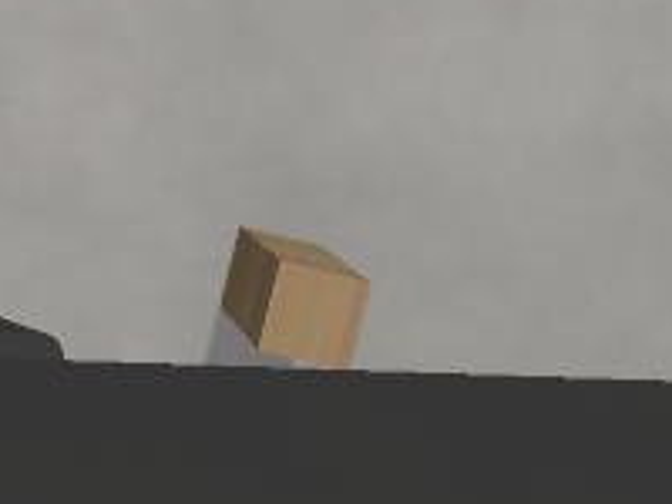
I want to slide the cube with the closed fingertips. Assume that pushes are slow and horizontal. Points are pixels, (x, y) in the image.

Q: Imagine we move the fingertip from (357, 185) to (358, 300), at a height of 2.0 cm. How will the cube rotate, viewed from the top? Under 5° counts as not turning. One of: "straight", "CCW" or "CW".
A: CW
